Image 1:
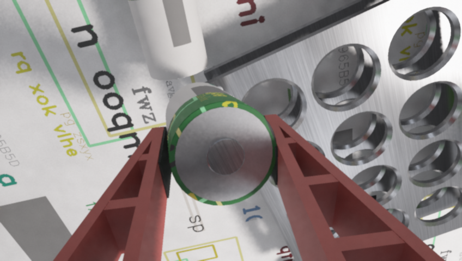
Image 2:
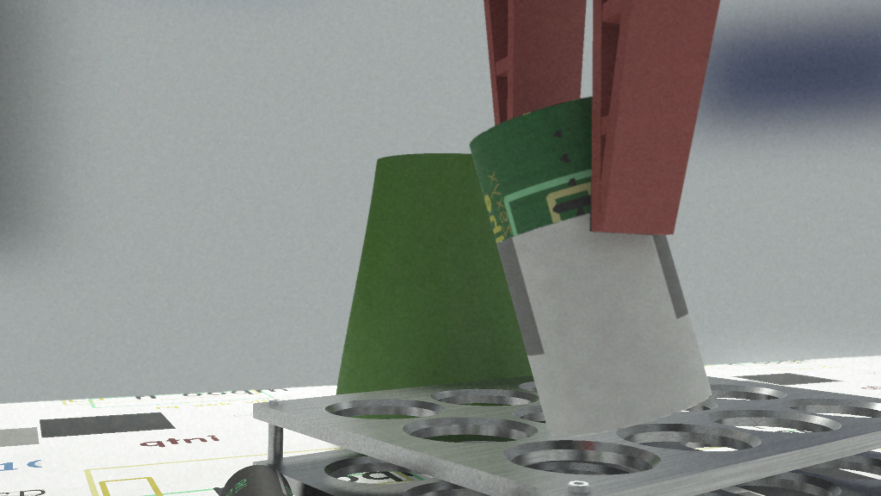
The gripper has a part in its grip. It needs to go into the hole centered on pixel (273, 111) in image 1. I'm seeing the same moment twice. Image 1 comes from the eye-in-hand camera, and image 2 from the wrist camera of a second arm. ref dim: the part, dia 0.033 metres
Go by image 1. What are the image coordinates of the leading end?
(200, 116)
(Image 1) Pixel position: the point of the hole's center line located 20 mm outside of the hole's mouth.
(281, 128)
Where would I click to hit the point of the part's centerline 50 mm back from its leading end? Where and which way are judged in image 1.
(218, 145)
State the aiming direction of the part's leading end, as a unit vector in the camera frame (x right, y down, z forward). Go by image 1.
[-0.21, -0.25, 0.94]
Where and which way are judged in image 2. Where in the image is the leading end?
(629, 413)
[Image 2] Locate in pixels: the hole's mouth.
(580, 456)
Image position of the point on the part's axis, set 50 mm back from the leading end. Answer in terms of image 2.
(561, 173)
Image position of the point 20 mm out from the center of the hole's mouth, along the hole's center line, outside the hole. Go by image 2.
(581, 374)
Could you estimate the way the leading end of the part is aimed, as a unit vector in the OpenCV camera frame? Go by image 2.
[0.26, 0.96, -0.07]
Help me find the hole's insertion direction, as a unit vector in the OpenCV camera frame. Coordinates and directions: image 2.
[-0.01, 1.00, -0.01]
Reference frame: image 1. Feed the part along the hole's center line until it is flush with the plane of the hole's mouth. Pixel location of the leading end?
(199, 102)
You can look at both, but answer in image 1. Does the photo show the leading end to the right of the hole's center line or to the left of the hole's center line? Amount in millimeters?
Left, 37.0 mm
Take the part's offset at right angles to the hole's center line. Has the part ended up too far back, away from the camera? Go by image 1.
No
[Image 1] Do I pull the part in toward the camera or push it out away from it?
Push it out away from the camera, 17.2 mm.
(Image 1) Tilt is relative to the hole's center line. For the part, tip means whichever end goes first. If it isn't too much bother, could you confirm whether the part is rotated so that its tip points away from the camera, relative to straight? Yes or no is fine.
Yes
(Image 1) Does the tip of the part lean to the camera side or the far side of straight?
It leans to the far side, by 12°.
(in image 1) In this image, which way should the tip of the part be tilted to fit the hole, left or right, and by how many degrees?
Right, 11 degrees
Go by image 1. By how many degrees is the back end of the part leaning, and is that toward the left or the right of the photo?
11°, toward the right.
